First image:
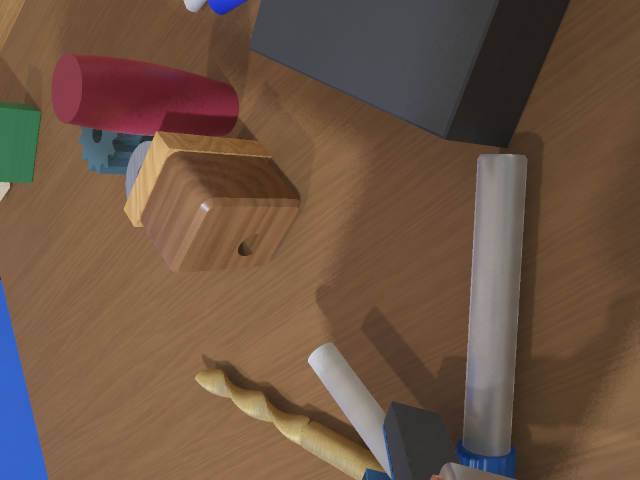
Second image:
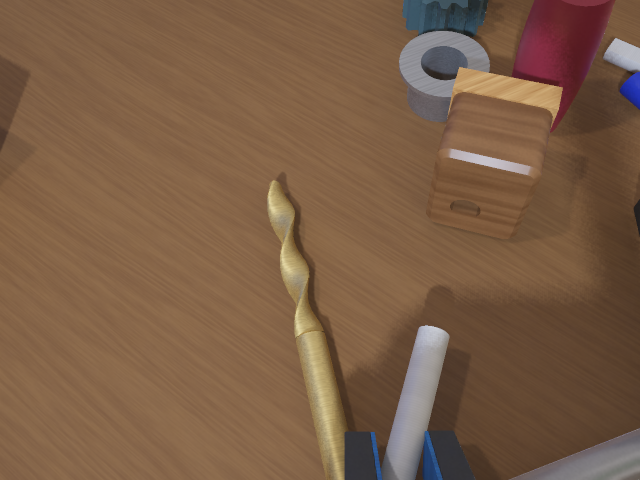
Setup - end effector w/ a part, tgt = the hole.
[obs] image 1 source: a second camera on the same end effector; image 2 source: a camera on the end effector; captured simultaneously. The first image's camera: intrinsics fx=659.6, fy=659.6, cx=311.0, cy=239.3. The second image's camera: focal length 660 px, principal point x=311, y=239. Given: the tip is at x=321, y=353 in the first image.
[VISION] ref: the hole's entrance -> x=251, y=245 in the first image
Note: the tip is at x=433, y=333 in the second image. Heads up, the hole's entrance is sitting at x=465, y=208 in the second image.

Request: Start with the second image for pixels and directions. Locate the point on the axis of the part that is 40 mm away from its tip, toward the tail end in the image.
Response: x=398, y=473

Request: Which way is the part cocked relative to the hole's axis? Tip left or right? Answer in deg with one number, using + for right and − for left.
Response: 0

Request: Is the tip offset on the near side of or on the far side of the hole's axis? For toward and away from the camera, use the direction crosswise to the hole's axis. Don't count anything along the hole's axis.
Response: near side

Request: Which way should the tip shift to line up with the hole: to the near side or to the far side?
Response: far side

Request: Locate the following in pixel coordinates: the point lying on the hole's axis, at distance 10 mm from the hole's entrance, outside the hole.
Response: x=458, y=234

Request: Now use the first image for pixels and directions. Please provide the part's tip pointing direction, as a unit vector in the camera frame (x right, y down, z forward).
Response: [-0.54, -0.67, 0.51]

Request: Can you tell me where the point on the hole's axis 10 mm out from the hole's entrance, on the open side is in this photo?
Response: x=266, y=266

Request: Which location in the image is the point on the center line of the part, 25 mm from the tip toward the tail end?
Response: x=372, y=424

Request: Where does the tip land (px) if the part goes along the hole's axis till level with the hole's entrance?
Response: x=242, y=245

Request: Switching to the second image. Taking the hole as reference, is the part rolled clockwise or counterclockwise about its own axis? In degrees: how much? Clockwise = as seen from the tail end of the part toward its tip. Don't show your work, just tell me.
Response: clockwise, 1 degree

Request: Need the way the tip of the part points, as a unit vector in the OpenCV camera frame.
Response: [0.31, -0.83, 0.46]

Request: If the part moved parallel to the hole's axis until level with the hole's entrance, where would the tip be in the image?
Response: x=467, y=202

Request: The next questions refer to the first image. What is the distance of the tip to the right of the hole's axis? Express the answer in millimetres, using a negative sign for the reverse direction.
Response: -2

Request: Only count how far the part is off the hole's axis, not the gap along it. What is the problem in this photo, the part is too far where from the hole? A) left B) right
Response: A
